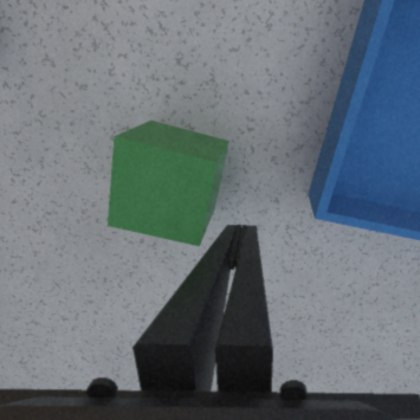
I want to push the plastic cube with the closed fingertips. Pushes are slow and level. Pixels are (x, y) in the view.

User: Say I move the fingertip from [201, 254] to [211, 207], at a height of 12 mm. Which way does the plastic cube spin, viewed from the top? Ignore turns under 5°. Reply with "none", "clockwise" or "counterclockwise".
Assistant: counterclockwise
